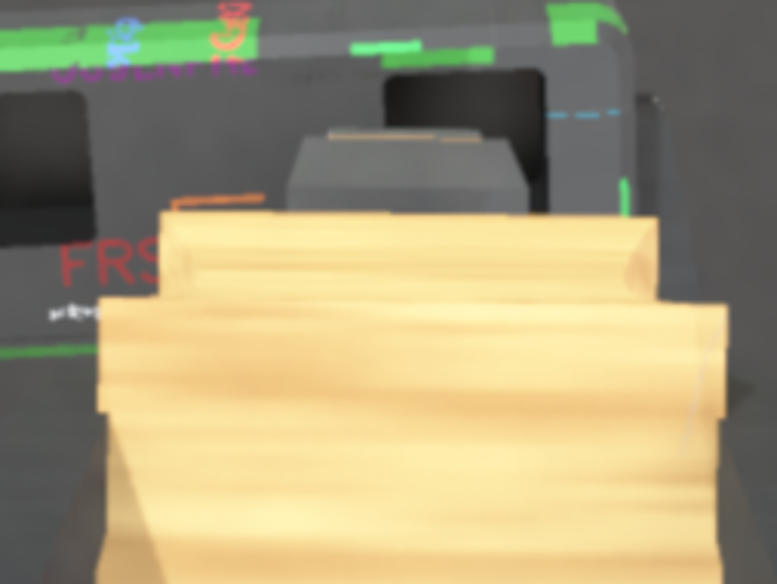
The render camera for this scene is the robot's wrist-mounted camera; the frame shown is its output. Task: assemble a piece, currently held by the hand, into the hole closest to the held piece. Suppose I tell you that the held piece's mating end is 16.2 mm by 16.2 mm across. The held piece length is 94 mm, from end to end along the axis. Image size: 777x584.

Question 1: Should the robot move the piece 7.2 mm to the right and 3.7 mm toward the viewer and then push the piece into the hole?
No. Swing the piece's back end 12 deg away from the viewer, pivoting on its tip. Roll it 4 deg anticlockwise, as seen from its back end. Then make that move, and slide it straight in.
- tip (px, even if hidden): (403, 204)
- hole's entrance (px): (467, 148)
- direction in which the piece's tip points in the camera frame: [-0.02, -0.01, 1.00]
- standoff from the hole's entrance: 5.3 mm
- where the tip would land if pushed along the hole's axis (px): (402, 186)
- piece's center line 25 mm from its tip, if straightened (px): (407, 303)
